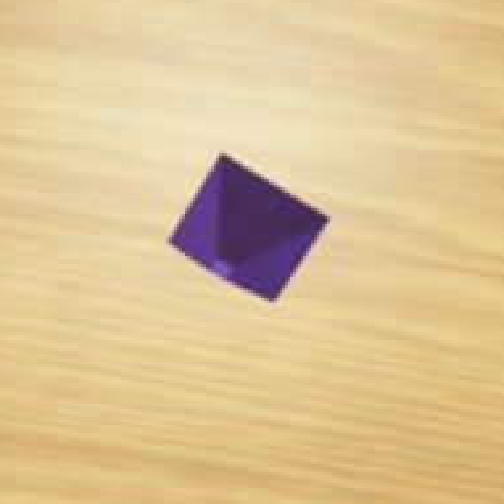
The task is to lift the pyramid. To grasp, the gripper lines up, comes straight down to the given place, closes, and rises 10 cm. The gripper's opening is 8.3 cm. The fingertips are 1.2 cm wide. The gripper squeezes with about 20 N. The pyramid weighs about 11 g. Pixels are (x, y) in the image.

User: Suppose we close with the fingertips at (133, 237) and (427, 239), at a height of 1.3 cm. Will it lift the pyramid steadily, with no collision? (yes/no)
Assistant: no
